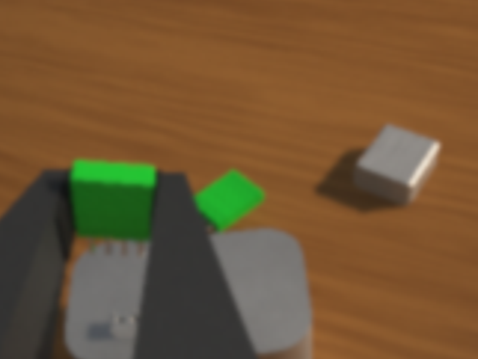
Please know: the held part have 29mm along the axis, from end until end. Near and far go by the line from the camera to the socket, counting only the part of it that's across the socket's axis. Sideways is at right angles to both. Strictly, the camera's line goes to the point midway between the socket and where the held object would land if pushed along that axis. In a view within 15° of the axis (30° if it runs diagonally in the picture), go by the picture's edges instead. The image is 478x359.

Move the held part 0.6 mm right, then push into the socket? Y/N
No. Swing the held part's top 8.2° left and 10.9° farther from the camera, pivoting on its tip. Twist it 2.2° counterclockwise, as seen from its top. Then make that move, and slide it straight in.
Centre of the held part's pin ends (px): (116, 253)
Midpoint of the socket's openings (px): (142, 317)
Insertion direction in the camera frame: [0.10, 0.81, 0.58]
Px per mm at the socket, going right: 4.1
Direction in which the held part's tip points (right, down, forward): [-0.10, 0.73, 0.68]
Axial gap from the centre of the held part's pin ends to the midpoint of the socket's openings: 25.6 mm
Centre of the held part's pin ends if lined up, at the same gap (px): (119, 253)
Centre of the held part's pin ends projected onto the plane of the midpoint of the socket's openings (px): (139, 317)
